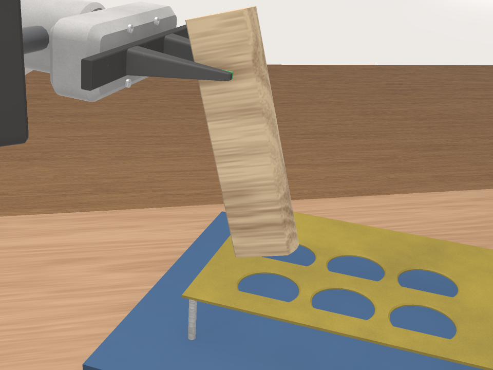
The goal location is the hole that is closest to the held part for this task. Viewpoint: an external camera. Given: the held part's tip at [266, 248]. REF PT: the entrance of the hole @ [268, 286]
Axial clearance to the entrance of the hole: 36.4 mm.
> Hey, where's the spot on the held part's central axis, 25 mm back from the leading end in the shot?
[259, 210]
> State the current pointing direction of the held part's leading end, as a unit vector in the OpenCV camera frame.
[0.19, 0.94, 0.28]
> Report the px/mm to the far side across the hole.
0.8
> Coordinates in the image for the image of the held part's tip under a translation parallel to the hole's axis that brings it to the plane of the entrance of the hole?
[262, 300]
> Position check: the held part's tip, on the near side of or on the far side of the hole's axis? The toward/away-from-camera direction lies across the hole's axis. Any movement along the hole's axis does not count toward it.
near side
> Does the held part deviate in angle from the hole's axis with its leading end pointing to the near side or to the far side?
near side
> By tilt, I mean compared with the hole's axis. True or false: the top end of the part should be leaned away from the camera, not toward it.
False
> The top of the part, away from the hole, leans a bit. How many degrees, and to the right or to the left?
14.6° to the left
